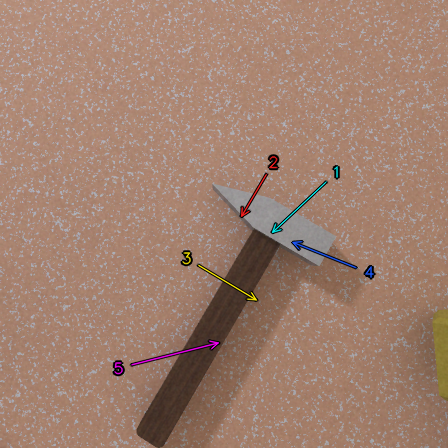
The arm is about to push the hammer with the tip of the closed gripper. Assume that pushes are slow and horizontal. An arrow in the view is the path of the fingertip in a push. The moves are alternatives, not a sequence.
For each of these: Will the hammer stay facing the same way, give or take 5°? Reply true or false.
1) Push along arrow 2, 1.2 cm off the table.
false
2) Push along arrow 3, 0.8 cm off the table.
false
